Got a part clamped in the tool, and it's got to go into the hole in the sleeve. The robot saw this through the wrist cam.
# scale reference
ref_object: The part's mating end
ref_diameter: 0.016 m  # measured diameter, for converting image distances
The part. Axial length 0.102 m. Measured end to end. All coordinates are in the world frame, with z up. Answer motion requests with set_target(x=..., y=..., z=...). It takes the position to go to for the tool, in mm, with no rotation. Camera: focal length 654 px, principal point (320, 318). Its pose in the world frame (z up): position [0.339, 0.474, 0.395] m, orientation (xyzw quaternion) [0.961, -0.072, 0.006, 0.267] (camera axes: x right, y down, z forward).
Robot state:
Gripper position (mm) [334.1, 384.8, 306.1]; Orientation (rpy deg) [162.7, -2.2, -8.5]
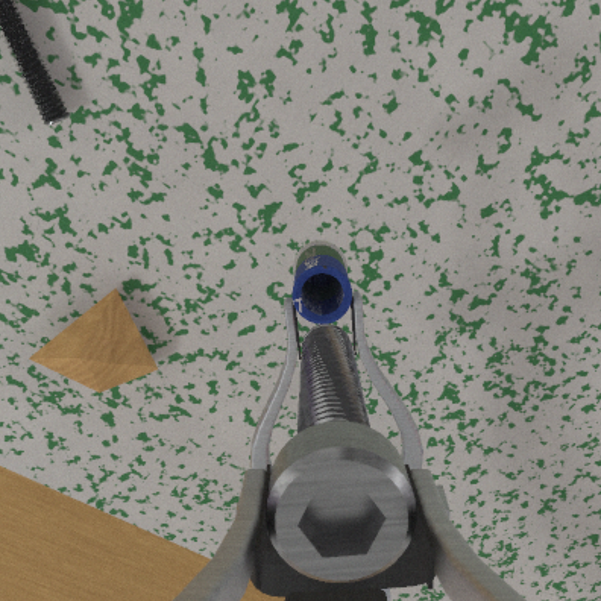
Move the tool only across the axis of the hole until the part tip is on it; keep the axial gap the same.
set_target(x=334.4, y=389.8, z=304.5)
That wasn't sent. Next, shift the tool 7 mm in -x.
set_target(x=327.1, y=384.8, z=306.1)
